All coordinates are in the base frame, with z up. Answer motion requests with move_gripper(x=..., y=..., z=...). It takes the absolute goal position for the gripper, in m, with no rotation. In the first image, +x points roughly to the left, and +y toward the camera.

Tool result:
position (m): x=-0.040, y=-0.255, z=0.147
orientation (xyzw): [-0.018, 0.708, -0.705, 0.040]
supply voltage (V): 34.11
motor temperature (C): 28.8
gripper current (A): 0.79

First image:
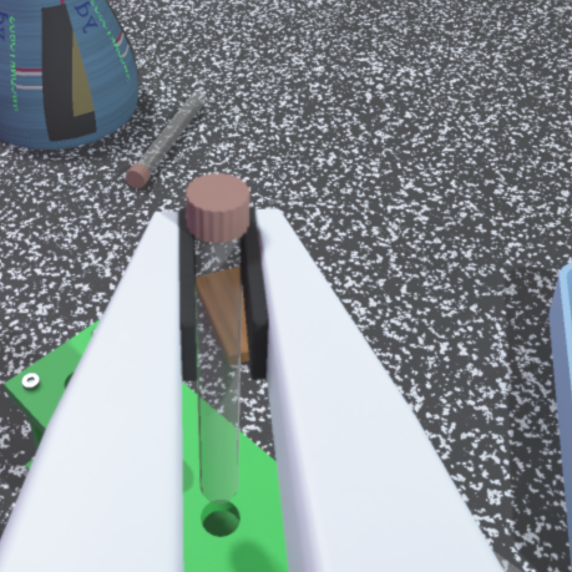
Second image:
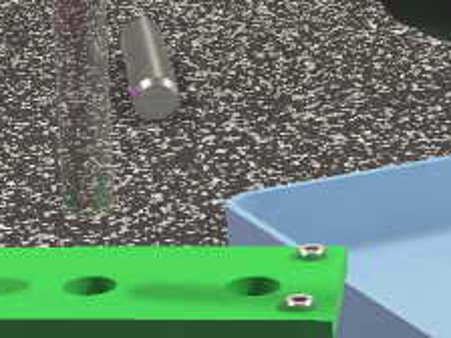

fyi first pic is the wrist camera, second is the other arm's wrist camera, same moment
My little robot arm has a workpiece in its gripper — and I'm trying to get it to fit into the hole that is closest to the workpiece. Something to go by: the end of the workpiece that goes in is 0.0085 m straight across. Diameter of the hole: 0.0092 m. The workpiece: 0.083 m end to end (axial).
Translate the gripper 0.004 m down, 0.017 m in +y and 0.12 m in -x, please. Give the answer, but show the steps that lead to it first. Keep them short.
Now at x=-0.040, y=-0.255, z=0.147
Move by x=-0.120, y=0.017, z=-0.004
x: -0.040 - 0.120 = -0.160
y: -0.255 + 0.017 = -0.238
z: 0.147 - 0.004 = 0.143
=> move_gripper(x=-0.160, y=-0.238, z=0.143)

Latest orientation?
[-0.018, 0.708, -0.705, 0.040]

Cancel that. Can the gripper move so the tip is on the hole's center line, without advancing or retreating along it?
move_gripper(x=-0.040, y=-0.256, z=0.147)
